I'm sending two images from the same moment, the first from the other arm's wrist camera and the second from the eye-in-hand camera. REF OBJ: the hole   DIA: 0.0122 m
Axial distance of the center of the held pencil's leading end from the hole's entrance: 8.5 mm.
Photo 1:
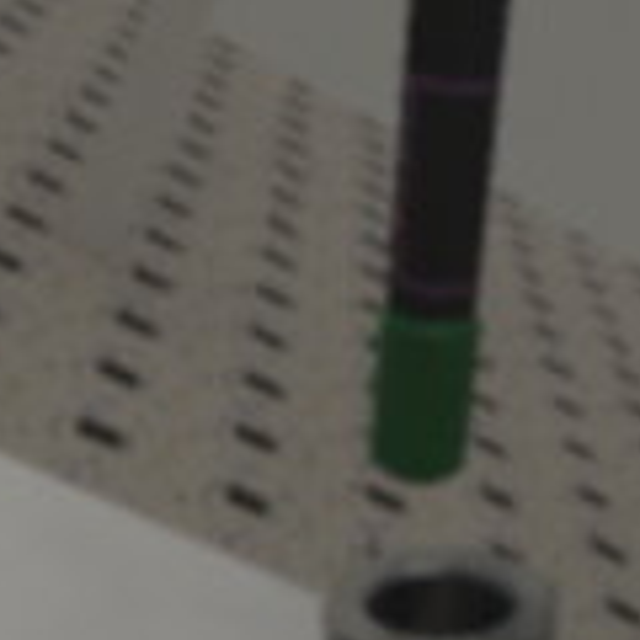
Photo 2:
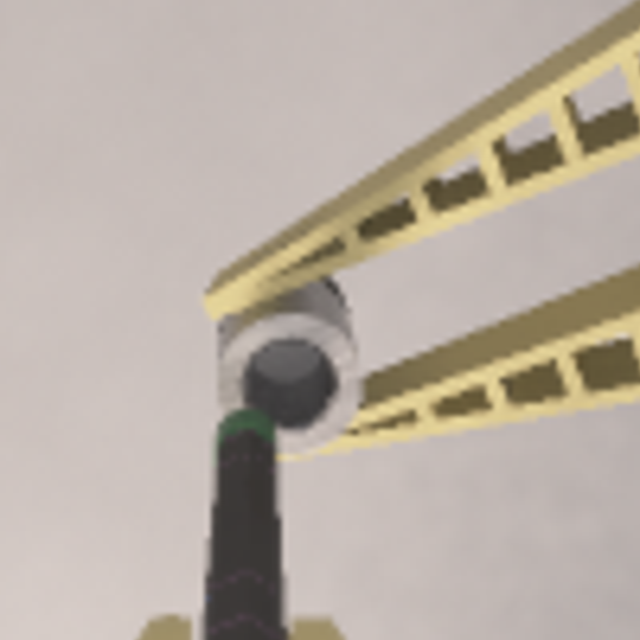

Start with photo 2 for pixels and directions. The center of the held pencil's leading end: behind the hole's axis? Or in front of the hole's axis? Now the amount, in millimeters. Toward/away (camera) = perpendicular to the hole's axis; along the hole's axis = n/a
4.5 mm behind
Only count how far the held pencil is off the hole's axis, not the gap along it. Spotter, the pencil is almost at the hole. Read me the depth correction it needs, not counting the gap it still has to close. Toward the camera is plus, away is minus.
+4.5 mm
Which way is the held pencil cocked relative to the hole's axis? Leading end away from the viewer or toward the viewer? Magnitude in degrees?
5° away
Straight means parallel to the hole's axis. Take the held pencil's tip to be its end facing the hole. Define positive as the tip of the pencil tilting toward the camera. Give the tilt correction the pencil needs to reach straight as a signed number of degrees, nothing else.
5
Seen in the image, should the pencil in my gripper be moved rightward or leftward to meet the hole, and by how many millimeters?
Rightward, 6.2 mm
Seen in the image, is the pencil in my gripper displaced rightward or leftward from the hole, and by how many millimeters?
Leftward, 6.2 mm
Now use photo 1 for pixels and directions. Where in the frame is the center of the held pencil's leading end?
(416, 468)
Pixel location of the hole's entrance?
(439, 599)
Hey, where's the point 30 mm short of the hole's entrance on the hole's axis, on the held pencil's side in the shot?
(441, 233)
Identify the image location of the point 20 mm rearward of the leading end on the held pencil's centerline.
(438, 229)
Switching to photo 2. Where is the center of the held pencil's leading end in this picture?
(246, 437)
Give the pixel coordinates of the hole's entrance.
(289, 385)
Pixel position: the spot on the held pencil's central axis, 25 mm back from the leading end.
(245, 476)
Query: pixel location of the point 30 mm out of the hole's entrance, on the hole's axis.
(295, 449)
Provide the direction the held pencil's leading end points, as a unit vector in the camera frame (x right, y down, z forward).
[0.03, -0.32, 0.95]
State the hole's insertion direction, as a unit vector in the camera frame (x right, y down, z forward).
[0.02, -0.41, 0.91]
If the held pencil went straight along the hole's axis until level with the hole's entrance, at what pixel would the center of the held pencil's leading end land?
(245, 420)
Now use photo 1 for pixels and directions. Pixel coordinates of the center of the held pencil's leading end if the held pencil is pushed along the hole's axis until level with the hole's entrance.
(416, 559)
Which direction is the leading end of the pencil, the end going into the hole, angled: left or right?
left
